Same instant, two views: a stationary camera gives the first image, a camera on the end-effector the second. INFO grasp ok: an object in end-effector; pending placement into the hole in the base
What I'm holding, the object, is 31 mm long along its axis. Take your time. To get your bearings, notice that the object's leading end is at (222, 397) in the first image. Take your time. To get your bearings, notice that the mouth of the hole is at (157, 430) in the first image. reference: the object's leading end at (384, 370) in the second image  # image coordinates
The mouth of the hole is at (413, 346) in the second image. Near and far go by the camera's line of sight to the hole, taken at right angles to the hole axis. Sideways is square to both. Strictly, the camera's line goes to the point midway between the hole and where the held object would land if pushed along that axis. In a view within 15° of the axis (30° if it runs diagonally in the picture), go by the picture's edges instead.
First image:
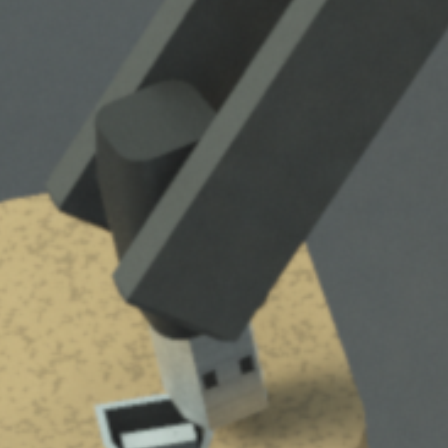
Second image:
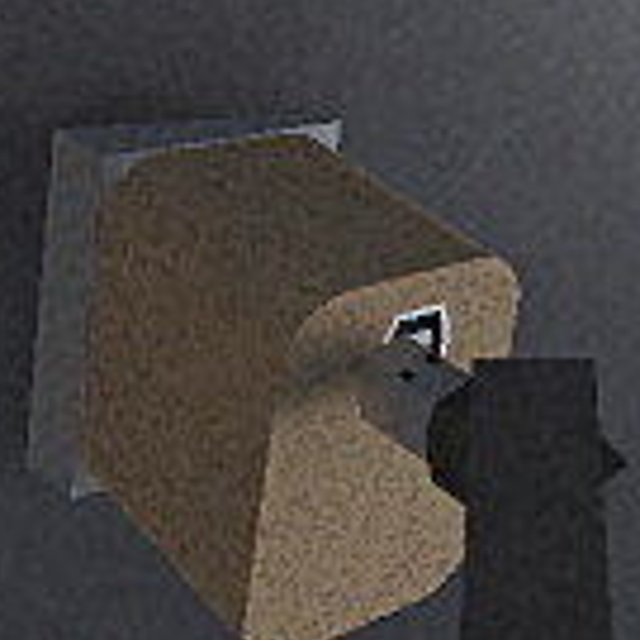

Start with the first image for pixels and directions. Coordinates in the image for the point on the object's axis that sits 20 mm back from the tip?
(180, 222)

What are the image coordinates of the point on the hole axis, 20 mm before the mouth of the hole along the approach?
(132, 252)

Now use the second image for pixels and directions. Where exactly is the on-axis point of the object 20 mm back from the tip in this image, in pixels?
(519, 461)

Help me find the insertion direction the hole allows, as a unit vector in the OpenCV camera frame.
[-0.67, -0.33, 0.66]

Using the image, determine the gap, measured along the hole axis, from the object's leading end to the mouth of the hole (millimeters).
2.4

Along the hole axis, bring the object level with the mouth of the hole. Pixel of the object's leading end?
(370, 359)

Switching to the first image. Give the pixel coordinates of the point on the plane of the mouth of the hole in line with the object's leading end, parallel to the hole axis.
(224, 418)

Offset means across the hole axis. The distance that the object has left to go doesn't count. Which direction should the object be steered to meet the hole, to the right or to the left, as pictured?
It should be steered to the left.

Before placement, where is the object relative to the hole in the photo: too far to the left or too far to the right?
It's too far to the right.

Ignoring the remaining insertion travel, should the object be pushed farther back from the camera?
No.

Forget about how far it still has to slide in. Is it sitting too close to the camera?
No

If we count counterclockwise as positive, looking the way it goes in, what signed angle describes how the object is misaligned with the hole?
14°

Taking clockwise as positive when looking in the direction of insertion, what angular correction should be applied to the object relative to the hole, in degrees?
14°

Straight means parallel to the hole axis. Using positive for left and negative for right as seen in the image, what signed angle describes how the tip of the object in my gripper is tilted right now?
-5°

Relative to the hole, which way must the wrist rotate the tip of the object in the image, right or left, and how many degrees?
Left, 5 degrees

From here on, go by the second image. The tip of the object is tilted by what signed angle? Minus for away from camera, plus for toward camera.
+3°

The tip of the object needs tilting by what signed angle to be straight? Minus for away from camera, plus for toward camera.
-3°
